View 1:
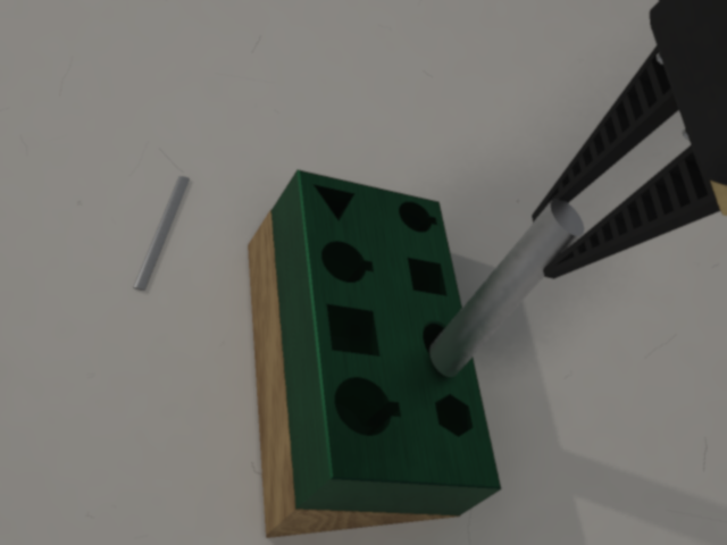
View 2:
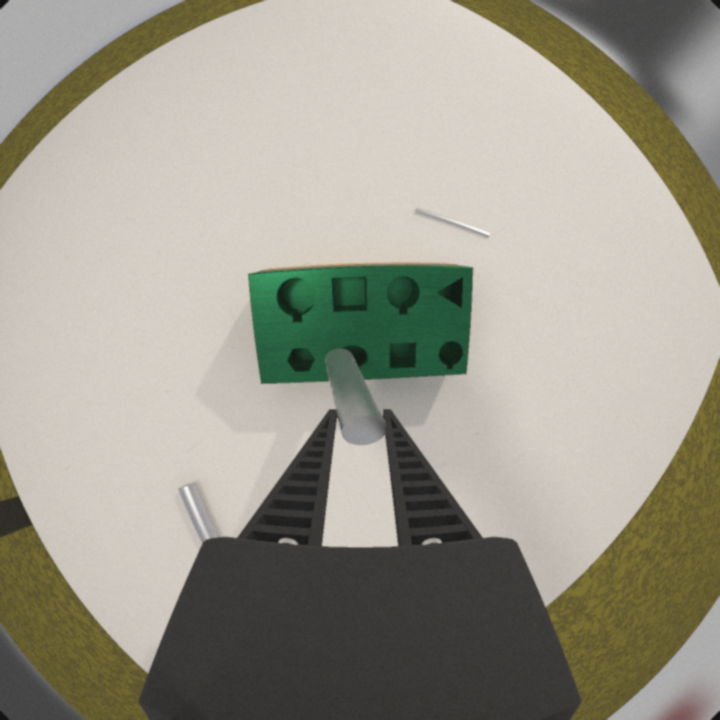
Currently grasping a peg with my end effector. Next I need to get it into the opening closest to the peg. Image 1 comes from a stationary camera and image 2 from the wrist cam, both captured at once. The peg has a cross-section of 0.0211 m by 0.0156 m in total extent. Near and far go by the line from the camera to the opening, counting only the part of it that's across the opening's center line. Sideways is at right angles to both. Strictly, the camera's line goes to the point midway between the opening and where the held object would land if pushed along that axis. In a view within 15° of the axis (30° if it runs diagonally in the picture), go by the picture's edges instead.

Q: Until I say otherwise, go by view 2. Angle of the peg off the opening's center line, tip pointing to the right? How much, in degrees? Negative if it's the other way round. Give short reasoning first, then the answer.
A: Tip at (338, 358)
50 mm back along its center line: (348, 385)
If it were straight, that would be at (338, 386)
The difference has a component of 10.2 px to the right
At about 1.67 px/mm, that's 10.2 / 1.67 = 6.1 mm
Its rear end leans asin(6.1 / 50) = 7° that way, so its tip points to the left
=> -7
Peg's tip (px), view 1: (444, 358)
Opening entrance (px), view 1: (439, 342)
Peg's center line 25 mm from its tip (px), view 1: (470, 328)
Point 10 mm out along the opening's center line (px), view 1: (450, 332)
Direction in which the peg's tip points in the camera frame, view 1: [-0.43, 0.63, 0.64]
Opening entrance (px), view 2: (352, 357)
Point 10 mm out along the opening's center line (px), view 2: (352, 362)
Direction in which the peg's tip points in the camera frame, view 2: [-0.17, -0.32, 0.93]
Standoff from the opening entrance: 1.4 mm
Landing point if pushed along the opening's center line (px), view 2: (338, 357)
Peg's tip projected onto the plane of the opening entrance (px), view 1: (442, 360)
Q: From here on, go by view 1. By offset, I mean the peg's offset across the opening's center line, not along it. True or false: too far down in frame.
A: True
